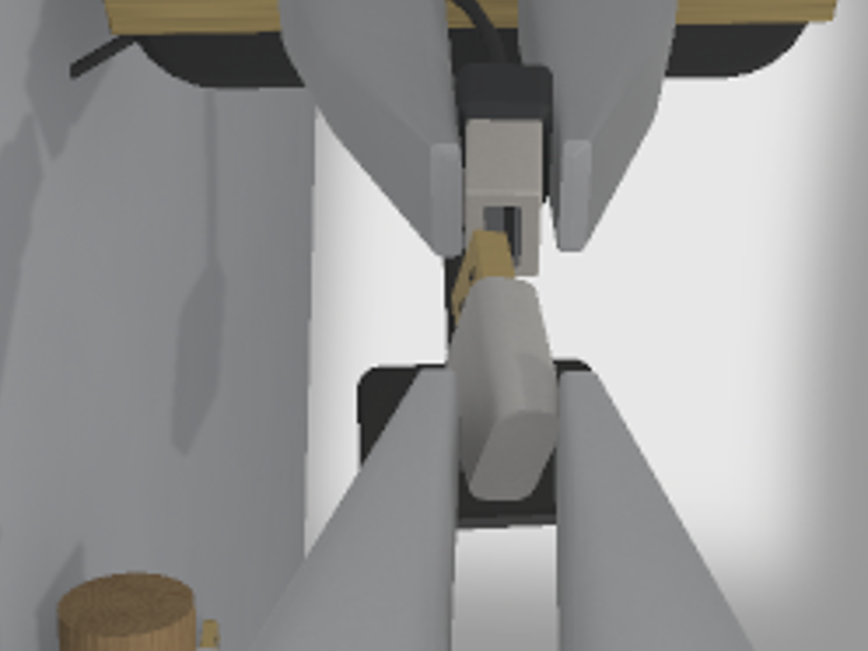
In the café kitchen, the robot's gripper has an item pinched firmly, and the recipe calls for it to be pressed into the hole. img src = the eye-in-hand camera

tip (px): (478, 265)
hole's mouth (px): (502, 237)
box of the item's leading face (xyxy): [450, 227, 506, 301]
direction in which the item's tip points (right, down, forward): [-0.15, -0.74, 0.66]
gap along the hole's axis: 5 mm
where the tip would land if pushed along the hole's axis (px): (479, 237)
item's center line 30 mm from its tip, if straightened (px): (471, 461)
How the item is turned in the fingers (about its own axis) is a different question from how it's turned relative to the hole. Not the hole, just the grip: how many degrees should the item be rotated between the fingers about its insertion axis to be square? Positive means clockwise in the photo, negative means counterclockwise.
-16°
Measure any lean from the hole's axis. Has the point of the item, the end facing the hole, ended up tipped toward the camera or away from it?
Away from it
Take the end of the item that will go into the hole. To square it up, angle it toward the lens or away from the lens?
Toward the lens
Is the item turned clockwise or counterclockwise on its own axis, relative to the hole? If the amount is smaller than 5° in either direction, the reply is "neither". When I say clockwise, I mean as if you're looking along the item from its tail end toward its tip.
clockwise
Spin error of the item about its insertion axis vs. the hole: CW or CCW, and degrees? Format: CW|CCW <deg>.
CW 17
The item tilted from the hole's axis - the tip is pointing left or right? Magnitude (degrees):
left, 8°
